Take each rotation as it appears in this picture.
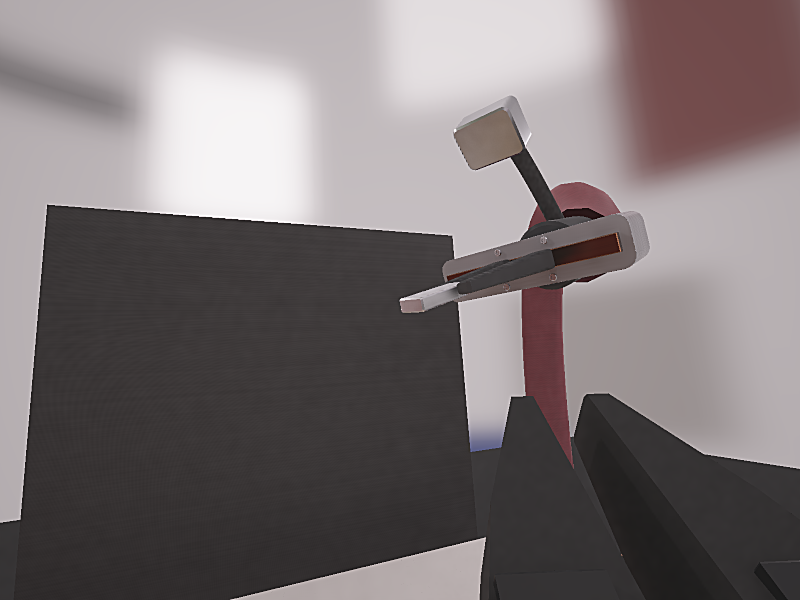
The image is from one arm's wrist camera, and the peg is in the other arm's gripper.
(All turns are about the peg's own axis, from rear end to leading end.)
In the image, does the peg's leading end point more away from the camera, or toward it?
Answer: Toward
